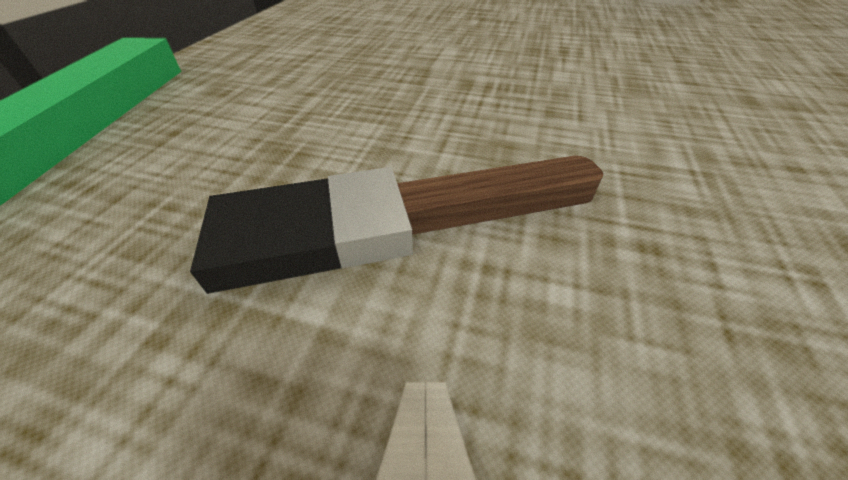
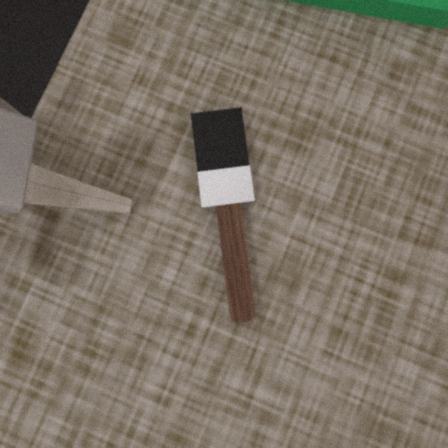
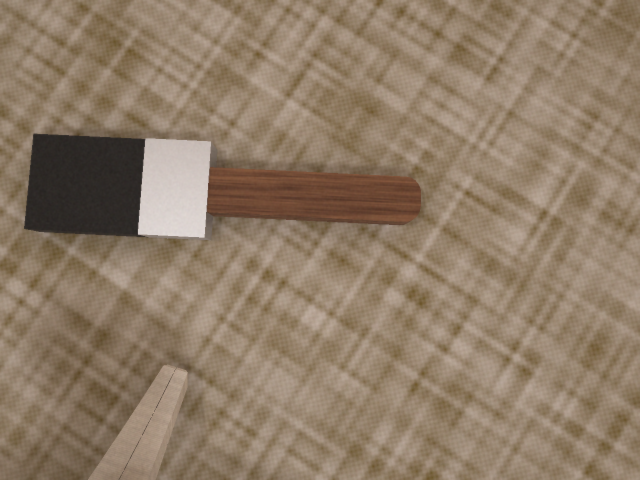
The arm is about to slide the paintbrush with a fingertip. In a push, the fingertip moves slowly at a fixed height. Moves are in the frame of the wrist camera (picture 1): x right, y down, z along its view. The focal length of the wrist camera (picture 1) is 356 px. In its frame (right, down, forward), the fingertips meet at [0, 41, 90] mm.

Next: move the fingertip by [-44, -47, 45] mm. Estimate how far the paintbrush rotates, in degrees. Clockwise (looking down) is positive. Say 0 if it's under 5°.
17
